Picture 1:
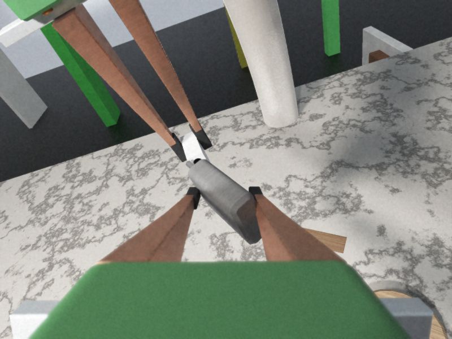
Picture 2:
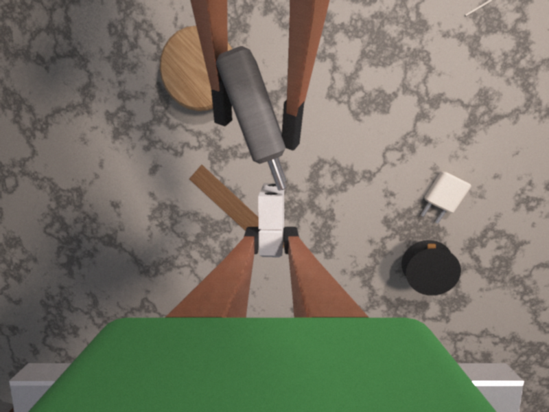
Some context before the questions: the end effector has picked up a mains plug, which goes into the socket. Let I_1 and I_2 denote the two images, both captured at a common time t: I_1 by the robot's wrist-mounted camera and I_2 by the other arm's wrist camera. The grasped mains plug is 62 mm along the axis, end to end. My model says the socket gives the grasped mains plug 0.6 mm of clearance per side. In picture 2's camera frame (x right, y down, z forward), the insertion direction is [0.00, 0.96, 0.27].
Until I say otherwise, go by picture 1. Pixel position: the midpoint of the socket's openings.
[203, 171]

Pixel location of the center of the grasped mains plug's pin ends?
[194, 172]

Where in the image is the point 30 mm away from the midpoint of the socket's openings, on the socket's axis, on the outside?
[214, 199]

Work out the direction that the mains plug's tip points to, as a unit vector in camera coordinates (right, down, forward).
[-0.58, -0.43, 0.70]

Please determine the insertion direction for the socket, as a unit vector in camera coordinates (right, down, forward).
[-0.28, -0.59, 0.76]

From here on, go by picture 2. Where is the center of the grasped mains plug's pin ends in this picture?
[282, 185]

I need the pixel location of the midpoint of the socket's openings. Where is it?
[272, 189]

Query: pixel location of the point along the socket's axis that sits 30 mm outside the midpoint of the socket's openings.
[271, 128]

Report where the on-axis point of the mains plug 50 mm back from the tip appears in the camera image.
[246, 84]

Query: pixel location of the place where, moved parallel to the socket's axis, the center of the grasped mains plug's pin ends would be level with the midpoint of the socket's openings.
[282, 191]

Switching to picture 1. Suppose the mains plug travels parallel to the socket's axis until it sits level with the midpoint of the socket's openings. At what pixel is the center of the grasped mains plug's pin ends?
[193, 169]

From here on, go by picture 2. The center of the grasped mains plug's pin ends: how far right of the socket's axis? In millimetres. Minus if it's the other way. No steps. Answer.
5.3

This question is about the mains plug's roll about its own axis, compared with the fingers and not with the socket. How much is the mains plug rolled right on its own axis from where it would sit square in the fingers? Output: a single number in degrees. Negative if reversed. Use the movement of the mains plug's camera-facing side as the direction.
24.2

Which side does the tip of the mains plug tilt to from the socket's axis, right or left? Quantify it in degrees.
Right, 19.9°

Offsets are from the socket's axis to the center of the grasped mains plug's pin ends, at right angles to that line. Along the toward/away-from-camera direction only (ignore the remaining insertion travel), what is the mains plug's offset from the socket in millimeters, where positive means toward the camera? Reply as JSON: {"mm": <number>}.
{"mm": 5.3}

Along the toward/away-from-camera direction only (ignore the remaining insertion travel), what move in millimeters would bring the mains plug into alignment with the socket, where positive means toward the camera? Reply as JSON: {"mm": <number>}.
{"mm": -5.3}

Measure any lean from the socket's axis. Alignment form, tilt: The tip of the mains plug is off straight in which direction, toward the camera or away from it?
The tip is off straight by 2.8° toward the camera.
